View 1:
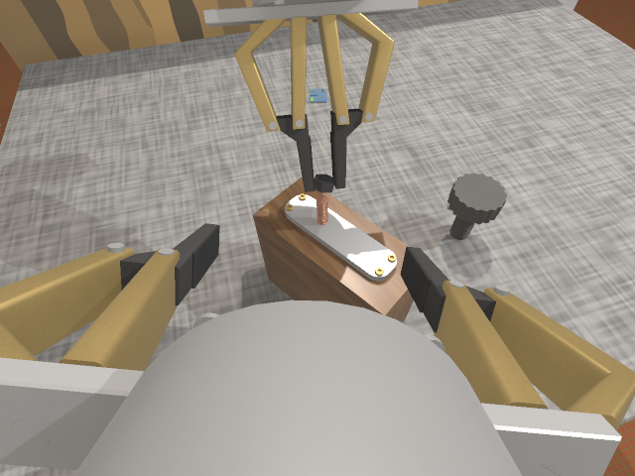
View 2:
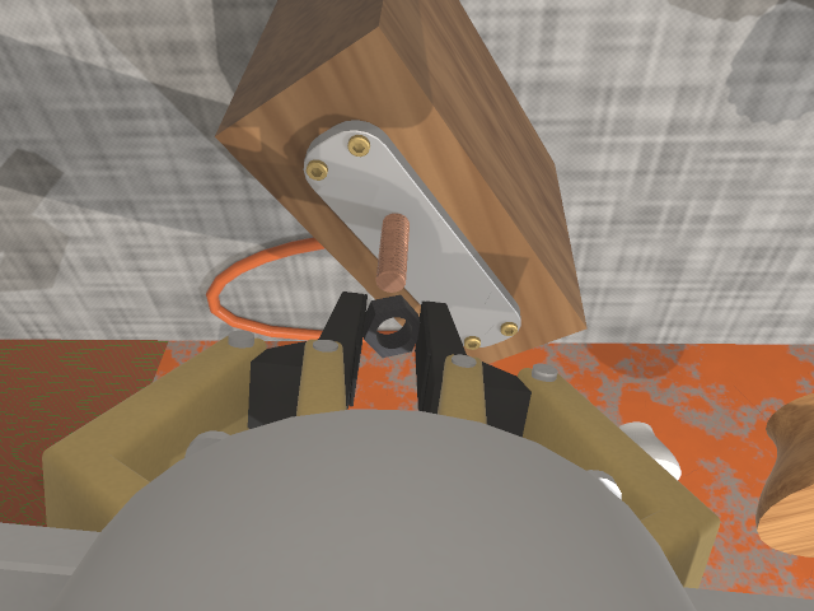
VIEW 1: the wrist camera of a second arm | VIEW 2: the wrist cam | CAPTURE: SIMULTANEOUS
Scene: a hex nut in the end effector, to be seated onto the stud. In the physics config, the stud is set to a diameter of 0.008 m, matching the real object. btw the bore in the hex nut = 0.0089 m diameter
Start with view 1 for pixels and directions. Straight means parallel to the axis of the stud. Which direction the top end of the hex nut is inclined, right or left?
It is inclined to the right.
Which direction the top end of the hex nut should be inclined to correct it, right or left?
It should be inclined to the left.
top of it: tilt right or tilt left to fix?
left
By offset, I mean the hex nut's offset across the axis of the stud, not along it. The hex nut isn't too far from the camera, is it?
No, it isn't.
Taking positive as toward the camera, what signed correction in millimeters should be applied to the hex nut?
-1.2 mm
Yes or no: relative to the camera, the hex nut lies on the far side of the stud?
No
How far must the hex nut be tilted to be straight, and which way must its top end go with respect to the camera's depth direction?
20 degrees, top end toward the camera
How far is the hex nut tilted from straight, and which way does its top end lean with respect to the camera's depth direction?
20 degrees, top end away from the camera
